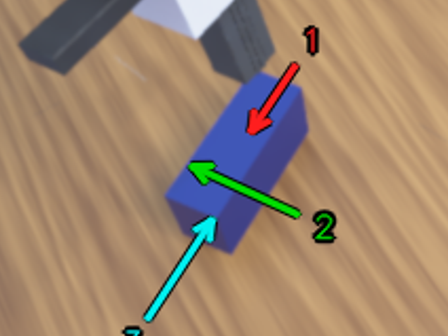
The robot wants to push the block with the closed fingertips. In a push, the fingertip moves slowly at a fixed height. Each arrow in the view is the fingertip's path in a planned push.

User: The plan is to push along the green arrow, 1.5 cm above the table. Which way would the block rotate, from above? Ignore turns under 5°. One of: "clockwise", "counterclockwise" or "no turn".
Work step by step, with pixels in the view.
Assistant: The push goes from [296, 214] to [193, 166].
In the view, it goes mostly left.
The center of mass is at [242, 160].
The push's line passes below the center of mass.
Pushing left, below the center of mass, turns it clockwise.
Answer: clockwise
